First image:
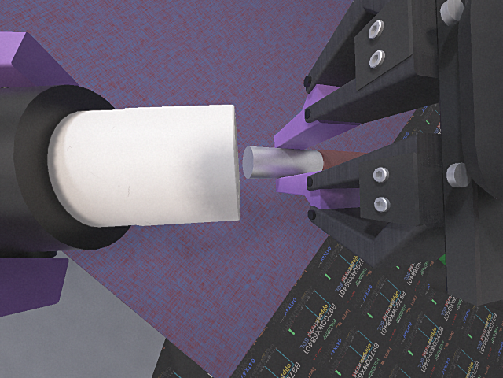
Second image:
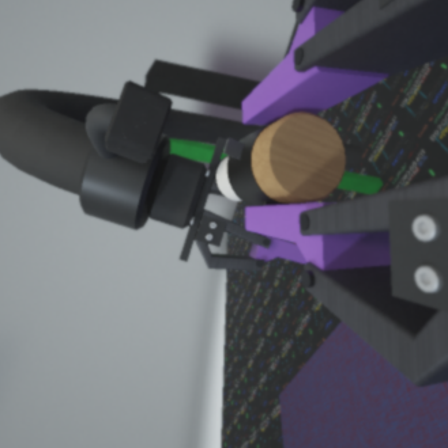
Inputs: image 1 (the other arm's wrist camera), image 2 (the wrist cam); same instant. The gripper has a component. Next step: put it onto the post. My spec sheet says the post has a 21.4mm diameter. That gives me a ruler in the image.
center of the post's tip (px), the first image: (247, 162)
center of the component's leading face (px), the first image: (237, 164)
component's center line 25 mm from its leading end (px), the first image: (129, 169)
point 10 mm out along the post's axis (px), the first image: (233, 162)
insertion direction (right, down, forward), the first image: [0.93, -0.02, 0.36]
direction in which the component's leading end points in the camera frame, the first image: [1.00, -0.05, 0.04]
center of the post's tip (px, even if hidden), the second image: (350, 242)
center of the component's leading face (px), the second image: (239, 177)
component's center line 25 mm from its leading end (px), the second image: (257, 172)
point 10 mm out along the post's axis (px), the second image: (357, 242)
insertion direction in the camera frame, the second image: [0.05, 0.12, 0.99]
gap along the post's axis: 31 mm
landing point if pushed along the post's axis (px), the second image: (237, 186)
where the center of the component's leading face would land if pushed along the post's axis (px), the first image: (338, 167)

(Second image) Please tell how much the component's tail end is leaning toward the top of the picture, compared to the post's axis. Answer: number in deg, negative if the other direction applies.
-4

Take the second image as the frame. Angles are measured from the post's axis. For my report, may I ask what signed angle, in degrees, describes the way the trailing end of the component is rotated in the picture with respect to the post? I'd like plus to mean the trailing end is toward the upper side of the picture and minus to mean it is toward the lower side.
-4°

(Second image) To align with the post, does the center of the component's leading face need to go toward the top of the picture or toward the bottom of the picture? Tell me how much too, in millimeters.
35 mm down

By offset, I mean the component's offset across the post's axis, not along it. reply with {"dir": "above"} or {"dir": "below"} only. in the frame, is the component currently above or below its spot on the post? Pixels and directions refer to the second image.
{"dir": "above"}
